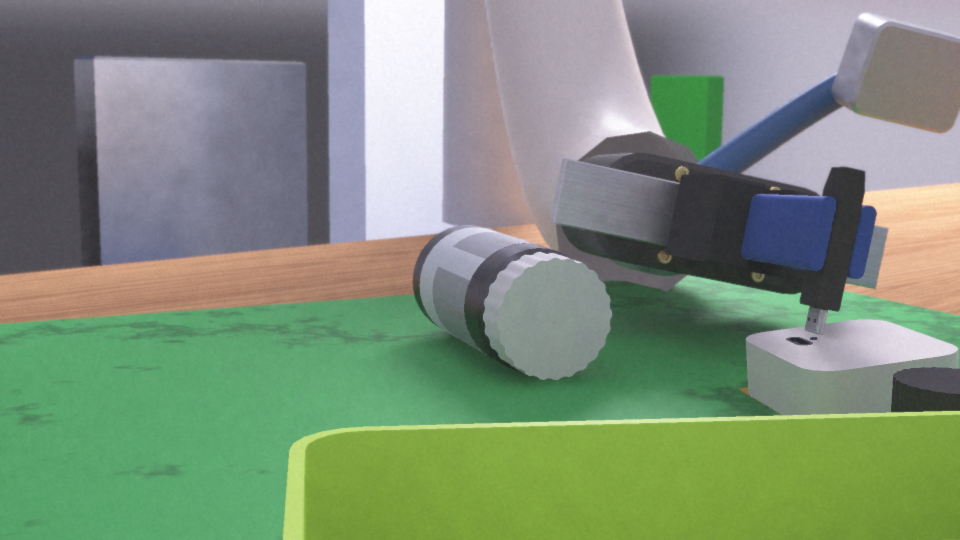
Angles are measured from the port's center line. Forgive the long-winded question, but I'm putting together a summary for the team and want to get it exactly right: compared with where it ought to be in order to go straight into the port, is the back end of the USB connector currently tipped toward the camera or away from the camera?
Away

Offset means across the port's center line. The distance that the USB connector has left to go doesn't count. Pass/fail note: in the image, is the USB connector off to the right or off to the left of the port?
Off to the right

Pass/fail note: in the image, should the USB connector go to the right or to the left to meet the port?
To the left

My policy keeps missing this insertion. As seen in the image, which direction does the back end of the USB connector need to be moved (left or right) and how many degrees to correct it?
Left, 14 degrees

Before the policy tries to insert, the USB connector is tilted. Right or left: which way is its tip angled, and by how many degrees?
Left, 14 degrees
